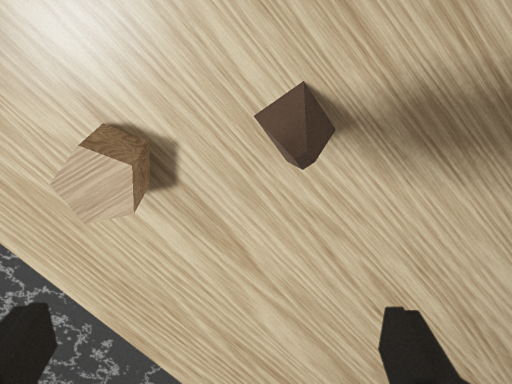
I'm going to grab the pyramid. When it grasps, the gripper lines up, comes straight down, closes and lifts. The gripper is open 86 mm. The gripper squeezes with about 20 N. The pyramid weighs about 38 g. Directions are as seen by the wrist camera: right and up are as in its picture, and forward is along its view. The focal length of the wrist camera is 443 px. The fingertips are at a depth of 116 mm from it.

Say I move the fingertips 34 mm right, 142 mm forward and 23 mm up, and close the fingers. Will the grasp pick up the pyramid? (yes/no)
no
